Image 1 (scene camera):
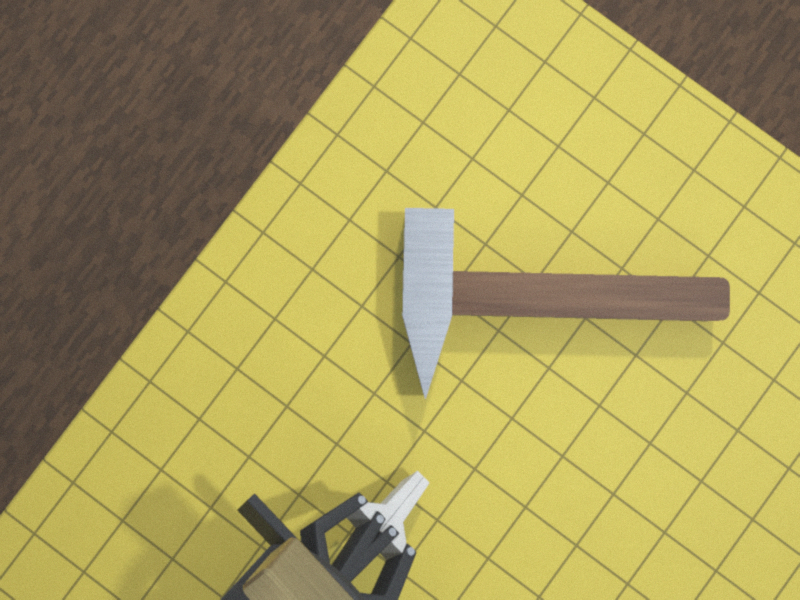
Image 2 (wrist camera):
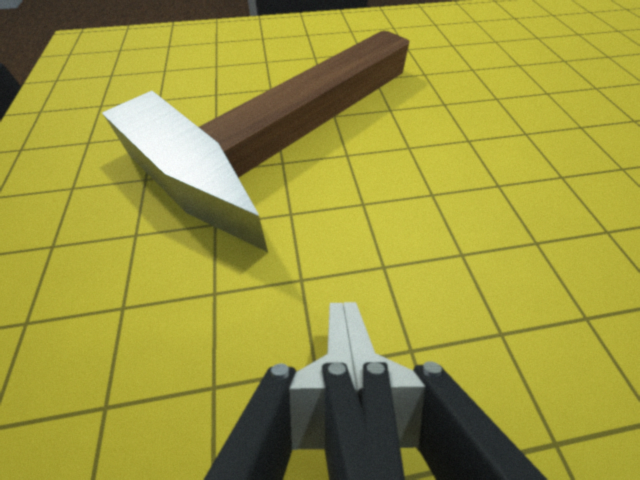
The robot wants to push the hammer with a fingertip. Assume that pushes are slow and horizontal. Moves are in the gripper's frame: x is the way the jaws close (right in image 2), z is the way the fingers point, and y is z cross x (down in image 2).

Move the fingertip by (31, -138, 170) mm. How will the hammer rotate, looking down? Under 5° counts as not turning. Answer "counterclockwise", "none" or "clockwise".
counterclockwise
